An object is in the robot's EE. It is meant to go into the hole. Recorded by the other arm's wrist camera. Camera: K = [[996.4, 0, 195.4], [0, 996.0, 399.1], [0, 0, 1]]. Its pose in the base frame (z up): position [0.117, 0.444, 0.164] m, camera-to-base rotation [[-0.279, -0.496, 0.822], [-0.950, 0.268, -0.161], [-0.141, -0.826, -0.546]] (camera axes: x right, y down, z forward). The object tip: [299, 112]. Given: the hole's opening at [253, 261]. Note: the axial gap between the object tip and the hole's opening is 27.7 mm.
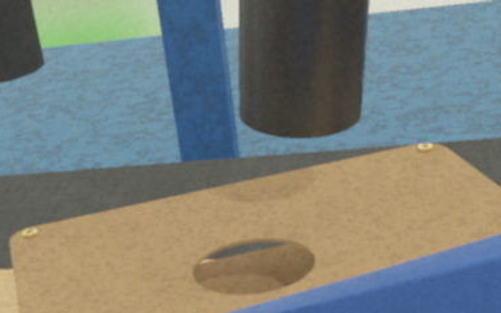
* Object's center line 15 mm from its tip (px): [302, 43]
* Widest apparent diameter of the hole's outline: 123 px
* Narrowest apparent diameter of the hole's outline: 54 px
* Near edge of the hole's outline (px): [254, 290]
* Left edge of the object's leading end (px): [238, 114]
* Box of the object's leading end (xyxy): [239, 89, 361, 138]
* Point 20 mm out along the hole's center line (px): [242, 176]
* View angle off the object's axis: 67°
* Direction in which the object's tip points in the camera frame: [0.03, 0.78, 0.63]
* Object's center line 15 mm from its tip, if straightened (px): [293, 42]
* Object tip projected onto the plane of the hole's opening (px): [309, 229]
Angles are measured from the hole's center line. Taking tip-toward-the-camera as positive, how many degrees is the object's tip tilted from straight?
-5 degrees
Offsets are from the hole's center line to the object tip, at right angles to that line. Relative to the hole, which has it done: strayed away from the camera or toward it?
away
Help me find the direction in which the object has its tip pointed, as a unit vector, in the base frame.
[0.12, 0.08, -0.99]
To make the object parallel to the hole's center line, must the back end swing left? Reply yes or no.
Yes
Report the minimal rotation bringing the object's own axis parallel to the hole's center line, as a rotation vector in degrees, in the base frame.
[-4, 7, 0]
